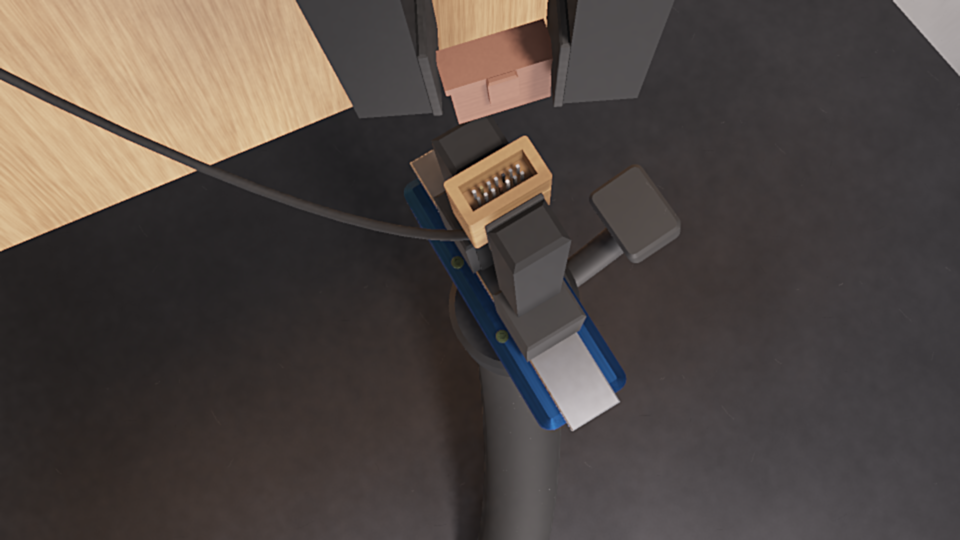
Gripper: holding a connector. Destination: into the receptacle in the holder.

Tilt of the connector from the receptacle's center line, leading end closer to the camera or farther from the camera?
Farther

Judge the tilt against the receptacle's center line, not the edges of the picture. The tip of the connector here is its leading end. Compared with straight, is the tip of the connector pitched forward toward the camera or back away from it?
The tip is pitched back away from the camera.

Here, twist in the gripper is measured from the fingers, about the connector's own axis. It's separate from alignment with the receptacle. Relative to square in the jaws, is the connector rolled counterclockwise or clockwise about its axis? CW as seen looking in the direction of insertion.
Counterclockwise

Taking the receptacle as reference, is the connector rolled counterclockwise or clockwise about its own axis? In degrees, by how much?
14° clockwise

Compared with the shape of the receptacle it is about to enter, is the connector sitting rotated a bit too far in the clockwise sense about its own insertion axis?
Yes

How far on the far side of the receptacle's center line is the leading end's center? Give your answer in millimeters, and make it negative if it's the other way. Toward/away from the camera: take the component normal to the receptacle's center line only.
1.7

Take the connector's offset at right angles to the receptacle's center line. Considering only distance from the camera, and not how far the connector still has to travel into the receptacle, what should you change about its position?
Move it closer to the camera
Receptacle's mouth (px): [497, 180]
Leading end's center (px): [499, 94]
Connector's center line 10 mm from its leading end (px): [496, 71]
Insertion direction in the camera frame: [0.05, 0.20, 0.98]
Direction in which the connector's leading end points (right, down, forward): [0.06, 0.17, 0.98]
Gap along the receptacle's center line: 43.7 mm
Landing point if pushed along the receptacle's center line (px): [506, 172]
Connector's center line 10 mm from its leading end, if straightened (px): [497, 69]
